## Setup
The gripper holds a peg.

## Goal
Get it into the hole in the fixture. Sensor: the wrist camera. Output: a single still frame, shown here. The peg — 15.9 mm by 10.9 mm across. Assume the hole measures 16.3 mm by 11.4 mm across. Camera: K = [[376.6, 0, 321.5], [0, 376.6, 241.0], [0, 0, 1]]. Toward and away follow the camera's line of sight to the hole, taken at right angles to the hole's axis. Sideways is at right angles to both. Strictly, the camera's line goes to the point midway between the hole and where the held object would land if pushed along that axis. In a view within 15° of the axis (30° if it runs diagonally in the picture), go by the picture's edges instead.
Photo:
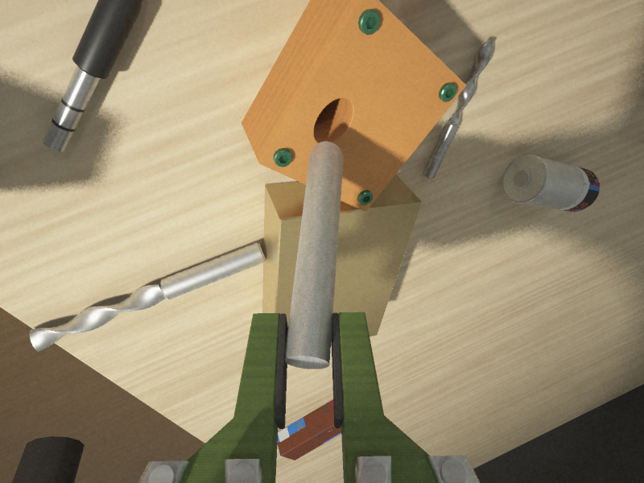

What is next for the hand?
Swing the peg's tail end 30 degrees to the right and 3 degrees nearer to the camera, pivoting on its tip. Roll it 39 degrees clockwise, as seen from its tail end. Shift the peg 8.9 mm to the right and 4.8 mm nearer to the camera. Then guide it straight in.
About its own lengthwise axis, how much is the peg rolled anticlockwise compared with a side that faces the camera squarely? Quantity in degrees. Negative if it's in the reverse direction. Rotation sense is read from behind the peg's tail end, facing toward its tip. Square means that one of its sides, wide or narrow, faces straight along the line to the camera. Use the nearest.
3
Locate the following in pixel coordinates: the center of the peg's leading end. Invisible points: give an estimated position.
(326, 158)
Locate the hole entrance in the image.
(333, 122)
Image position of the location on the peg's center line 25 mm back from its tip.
(320, 225)
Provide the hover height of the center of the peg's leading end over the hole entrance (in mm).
6.0 mm
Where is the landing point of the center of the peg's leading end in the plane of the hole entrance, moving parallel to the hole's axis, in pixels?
(320, 150)
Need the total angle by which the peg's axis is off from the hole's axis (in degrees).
31 degrees
